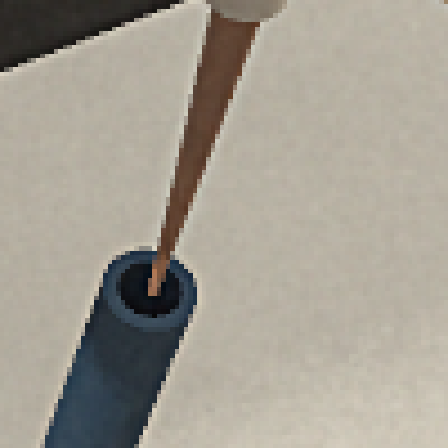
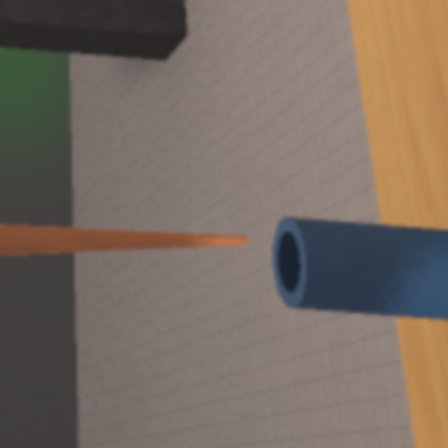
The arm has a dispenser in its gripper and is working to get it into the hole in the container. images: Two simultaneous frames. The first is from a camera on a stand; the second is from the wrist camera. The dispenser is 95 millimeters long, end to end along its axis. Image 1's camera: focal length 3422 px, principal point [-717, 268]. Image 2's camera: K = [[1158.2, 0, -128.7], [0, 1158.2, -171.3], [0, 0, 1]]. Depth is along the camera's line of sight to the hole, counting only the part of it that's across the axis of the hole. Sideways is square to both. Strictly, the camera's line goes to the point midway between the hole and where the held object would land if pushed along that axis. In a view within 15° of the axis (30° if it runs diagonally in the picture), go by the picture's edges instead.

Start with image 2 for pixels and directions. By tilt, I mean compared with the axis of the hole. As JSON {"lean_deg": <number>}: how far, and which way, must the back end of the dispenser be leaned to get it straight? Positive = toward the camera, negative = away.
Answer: {"lean_deg": 2.9}

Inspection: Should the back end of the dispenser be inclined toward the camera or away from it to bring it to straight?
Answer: The back end should be inclined 2.9° toward the camera.

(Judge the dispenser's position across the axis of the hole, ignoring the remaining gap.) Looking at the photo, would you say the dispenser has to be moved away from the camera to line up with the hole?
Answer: Yes

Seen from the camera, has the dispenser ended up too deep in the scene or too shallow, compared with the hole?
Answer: Too shallow

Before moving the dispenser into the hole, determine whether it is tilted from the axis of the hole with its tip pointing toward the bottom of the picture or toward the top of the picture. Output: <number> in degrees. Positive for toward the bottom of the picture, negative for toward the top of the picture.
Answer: -4.1

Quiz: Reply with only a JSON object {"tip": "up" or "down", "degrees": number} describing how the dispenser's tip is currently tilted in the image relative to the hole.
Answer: {"tip": "up", "degrees": 4.1}

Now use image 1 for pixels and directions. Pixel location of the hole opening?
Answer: [149, 289]

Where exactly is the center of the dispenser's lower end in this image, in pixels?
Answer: [153, 291]

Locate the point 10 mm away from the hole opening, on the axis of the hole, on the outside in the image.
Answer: [167, 243]

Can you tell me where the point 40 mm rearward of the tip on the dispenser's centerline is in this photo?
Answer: [221, 63]

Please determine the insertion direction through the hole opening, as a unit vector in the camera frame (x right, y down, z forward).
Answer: [0.02, 0.51, 0.86]

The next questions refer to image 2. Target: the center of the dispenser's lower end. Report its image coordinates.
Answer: [246, 240]

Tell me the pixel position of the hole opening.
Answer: [288, 261]

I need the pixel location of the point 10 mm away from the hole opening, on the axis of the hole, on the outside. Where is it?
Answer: [208, 255]

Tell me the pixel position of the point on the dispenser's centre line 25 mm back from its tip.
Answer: [40, 240]

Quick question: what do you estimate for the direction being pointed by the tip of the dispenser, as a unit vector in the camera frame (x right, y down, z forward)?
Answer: [1.00, 0.00, 0.00]

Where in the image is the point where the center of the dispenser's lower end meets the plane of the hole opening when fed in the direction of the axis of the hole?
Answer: [300, 244]

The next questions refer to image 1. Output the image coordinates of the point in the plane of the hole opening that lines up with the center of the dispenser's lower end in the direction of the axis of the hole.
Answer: [141, 321]

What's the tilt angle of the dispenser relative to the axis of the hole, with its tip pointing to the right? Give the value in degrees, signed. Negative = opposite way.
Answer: +2.7

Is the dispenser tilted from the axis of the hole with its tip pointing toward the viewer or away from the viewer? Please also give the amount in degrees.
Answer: toward, 4.2 degrees

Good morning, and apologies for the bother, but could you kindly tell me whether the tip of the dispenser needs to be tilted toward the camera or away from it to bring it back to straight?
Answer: Away
